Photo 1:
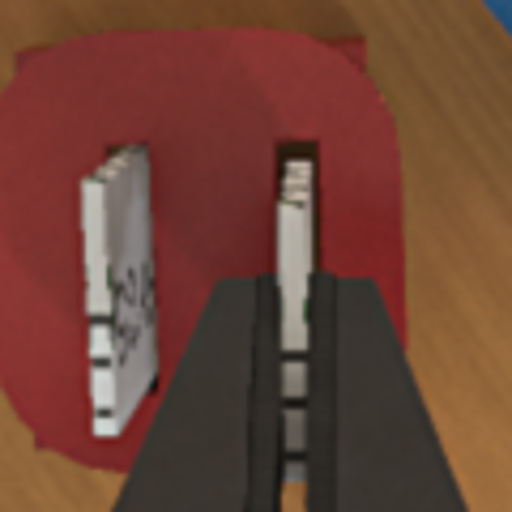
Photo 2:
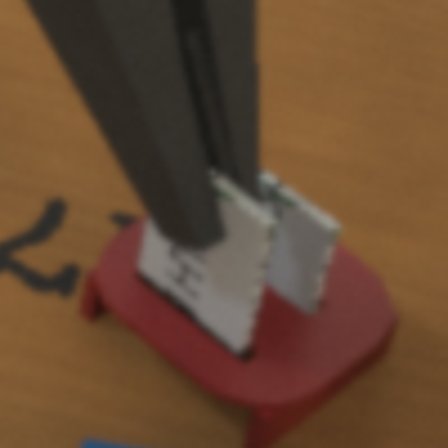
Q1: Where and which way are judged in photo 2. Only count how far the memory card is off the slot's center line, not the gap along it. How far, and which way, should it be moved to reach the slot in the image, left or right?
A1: 0.8 mm right
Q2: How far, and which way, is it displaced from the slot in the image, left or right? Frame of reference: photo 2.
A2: 0.8 mm left
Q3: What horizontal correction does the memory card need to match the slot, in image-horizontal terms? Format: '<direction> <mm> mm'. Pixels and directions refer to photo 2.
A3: right 0.8 mm
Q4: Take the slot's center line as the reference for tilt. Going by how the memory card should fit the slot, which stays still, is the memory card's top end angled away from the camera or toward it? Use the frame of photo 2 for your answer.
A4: The top end is angled 3 degrees toward the camera.
